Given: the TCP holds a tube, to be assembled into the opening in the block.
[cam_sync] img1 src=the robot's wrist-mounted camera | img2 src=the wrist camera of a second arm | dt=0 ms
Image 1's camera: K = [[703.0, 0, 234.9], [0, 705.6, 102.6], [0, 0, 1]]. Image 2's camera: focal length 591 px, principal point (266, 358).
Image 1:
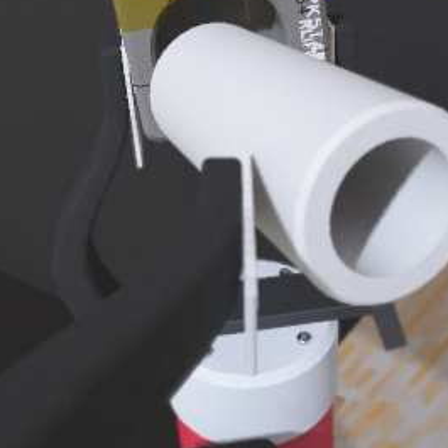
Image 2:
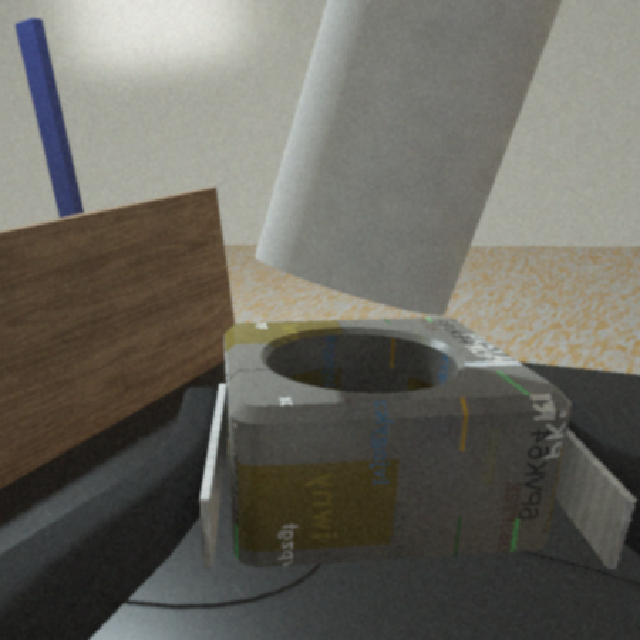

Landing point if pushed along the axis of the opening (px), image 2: (345, 365)

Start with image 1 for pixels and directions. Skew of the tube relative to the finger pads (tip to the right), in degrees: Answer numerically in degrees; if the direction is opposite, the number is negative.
-22.3
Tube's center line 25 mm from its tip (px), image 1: (252, 114)

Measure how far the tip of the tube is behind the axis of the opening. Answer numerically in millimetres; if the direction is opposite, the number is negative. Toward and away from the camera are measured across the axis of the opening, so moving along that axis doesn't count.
5.4

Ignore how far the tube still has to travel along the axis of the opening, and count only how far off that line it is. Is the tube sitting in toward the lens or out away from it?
out
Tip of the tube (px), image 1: (214, 89)
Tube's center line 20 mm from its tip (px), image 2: (385, 172)
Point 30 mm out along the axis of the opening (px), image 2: (368, 199)
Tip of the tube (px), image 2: (349, 283)
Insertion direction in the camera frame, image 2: [0.01, 0.95, 0.33]

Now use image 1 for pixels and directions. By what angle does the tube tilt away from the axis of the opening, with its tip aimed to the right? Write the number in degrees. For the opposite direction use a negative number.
-16.9
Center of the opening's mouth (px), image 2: (360, 354)
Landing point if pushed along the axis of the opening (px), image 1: (210, 70)
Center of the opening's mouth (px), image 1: (221, 48)

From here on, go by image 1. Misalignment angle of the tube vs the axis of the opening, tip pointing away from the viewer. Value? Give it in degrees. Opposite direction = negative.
0.9

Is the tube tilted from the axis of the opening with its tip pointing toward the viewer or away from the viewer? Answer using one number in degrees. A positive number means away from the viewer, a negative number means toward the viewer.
0.9
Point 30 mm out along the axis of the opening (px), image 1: (232, 84)

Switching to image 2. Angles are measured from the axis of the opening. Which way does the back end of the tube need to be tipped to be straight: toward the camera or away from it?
The back end needs to be tipped toward the camera.

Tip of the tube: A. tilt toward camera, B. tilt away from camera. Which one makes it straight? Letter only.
B
